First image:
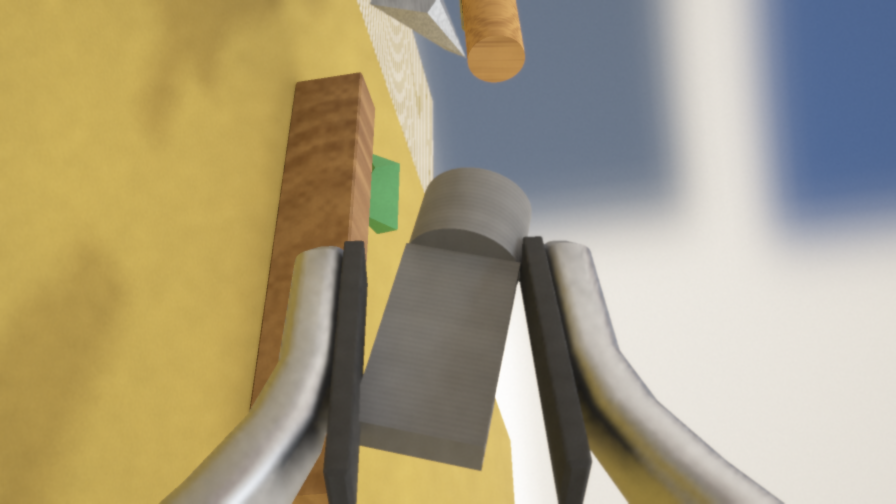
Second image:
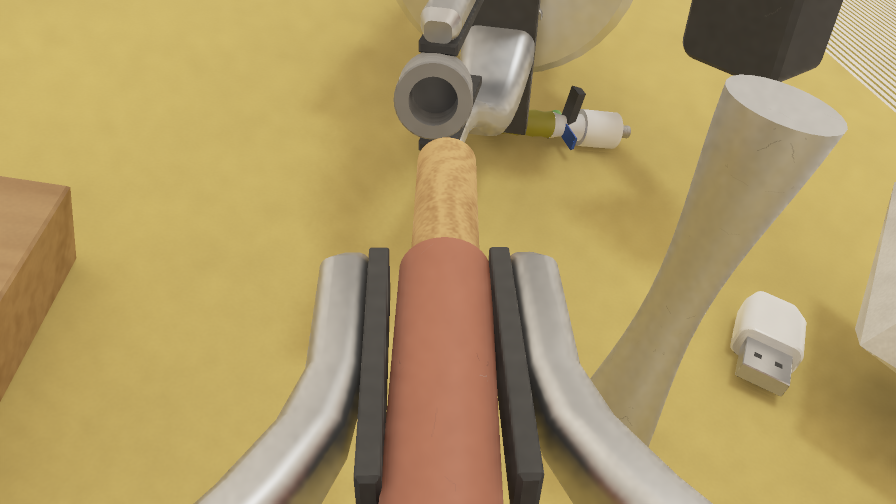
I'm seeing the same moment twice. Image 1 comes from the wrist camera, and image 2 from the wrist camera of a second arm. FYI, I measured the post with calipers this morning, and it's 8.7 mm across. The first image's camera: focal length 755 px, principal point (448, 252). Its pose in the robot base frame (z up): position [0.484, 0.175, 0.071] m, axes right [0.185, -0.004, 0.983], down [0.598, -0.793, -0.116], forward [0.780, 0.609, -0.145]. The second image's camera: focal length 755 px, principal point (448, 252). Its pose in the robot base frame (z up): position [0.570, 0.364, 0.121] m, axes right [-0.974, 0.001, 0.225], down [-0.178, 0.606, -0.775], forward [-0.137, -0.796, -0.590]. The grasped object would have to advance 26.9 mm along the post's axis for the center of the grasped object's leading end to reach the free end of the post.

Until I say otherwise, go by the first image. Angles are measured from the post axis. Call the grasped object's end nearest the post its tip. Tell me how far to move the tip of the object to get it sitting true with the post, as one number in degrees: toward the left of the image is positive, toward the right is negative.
14°
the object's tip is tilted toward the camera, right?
no
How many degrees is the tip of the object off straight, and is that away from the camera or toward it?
3°, away from the camera
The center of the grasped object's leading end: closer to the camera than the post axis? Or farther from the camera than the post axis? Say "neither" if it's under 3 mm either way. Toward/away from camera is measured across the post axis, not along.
neither
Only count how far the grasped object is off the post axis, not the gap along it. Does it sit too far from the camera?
Yes.
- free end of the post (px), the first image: (496, 59)
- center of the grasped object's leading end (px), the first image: (477, 205)
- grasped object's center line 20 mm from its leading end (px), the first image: (445, 331)
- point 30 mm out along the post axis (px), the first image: (516, 210)
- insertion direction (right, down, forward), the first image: [-0.04, -0.79, 0.61]
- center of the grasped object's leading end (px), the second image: (433, 101)
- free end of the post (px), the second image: (446, 162)
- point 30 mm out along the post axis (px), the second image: (448, 70)
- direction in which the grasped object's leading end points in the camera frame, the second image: [-0.02, 0.42, -0.91]
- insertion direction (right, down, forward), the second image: [-0.01, 0.64, -0.77]
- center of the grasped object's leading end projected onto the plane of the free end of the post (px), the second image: (429, 187)
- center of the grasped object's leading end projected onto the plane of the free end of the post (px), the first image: (465, 73)
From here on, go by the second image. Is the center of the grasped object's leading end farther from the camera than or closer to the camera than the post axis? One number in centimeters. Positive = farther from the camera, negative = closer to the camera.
0.45
